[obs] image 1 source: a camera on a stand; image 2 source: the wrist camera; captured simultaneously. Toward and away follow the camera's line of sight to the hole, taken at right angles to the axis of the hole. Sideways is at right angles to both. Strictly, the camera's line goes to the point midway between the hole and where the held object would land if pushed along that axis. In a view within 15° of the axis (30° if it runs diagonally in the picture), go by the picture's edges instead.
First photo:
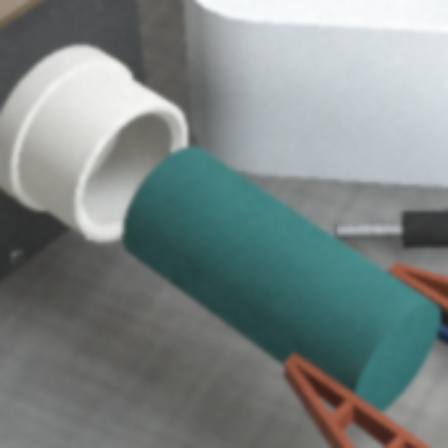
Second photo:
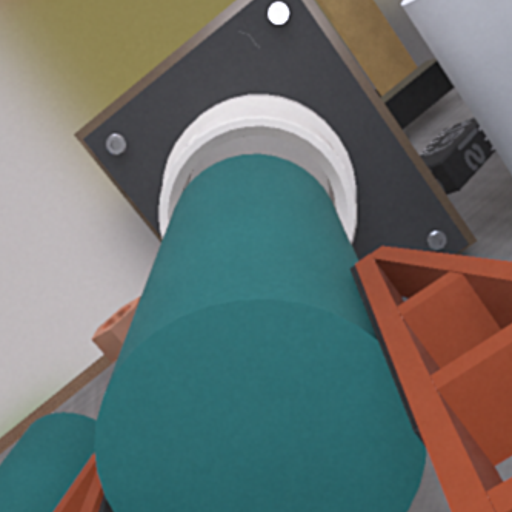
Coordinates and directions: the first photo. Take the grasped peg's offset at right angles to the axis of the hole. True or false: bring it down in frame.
False
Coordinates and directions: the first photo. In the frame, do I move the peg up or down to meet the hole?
up
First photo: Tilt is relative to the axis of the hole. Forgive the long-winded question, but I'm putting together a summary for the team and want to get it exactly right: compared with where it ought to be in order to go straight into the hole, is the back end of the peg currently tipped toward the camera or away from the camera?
Away
